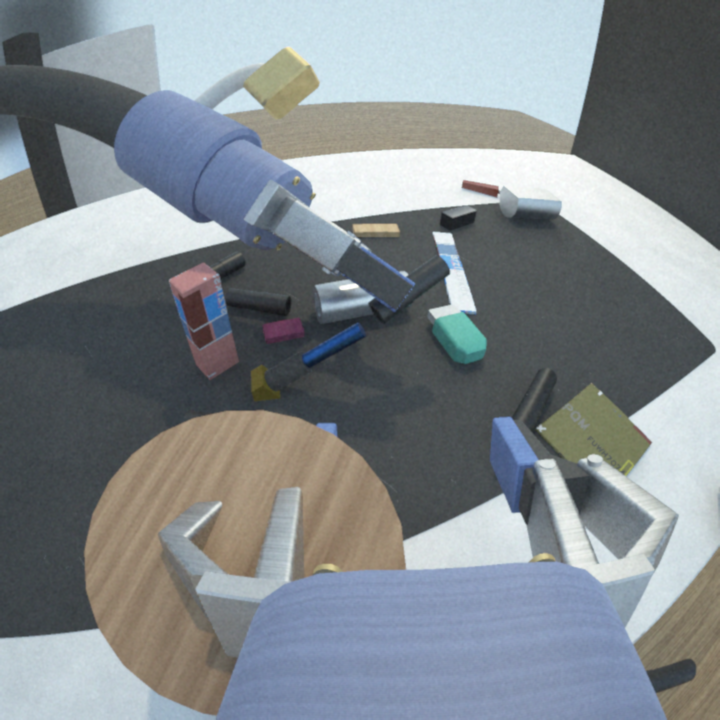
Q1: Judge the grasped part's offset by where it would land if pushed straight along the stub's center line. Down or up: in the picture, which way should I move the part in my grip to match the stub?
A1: down
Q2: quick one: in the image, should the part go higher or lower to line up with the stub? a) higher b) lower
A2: b
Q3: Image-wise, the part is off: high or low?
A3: High
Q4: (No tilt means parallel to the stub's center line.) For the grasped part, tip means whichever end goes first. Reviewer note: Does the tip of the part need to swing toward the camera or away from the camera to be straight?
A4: The tip needs to swing 20° away from the camera.
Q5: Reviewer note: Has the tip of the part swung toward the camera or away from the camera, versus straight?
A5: The tip has swung 20° toward the camera.
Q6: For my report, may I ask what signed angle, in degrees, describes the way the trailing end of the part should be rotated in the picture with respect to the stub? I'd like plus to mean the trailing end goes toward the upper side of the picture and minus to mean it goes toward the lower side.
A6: -7°
